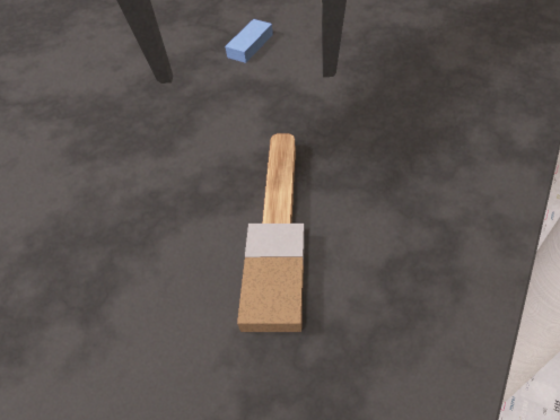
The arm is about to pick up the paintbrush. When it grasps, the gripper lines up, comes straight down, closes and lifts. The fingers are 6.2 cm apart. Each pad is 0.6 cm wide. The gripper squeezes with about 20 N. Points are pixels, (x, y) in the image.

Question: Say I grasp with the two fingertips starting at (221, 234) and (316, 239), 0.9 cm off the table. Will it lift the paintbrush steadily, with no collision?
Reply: Yes.
